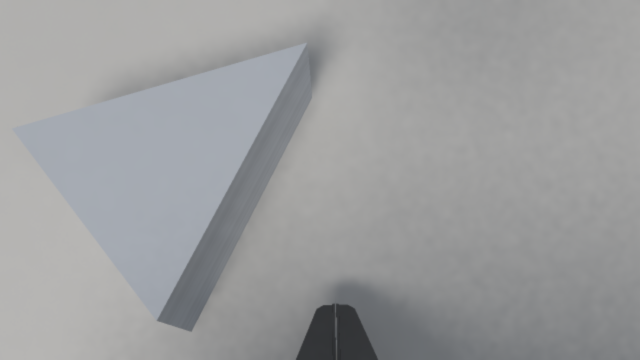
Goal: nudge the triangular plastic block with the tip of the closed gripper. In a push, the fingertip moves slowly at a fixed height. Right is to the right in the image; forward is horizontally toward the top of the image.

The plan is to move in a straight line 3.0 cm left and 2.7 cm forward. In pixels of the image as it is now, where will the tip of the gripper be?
[209, 198]

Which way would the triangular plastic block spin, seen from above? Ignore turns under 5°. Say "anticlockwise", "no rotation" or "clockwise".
no rotation
